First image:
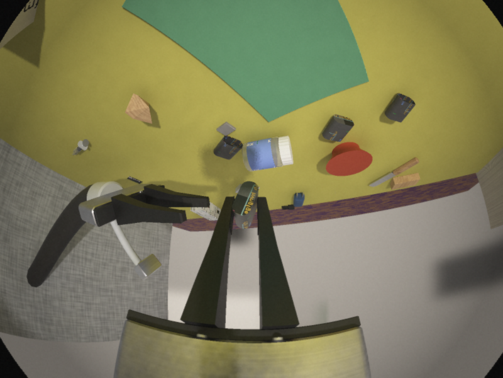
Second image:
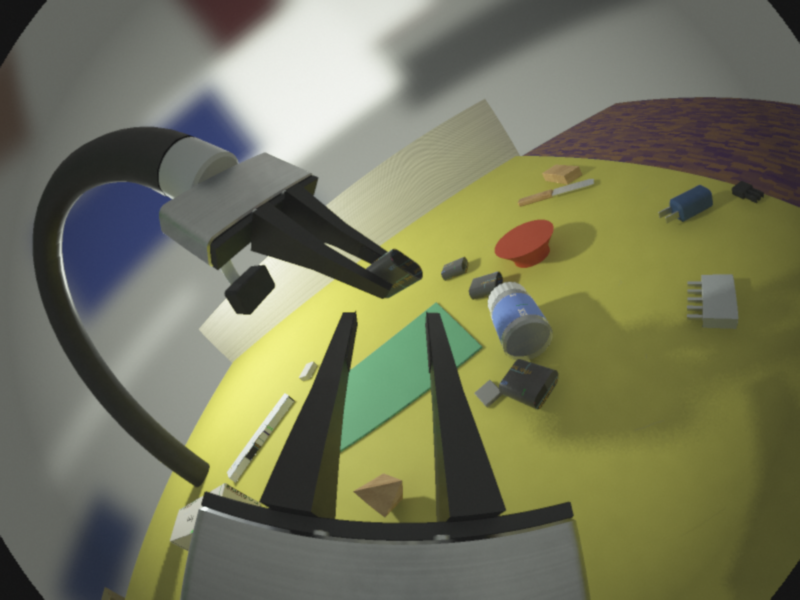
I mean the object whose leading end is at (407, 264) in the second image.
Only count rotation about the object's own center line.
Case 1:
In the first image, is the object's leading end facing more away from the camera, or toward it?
Away
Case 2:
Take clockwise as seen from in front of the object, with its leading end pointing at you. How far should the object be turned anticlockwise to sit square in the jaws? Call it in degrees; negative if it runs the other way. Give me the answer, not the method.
-20
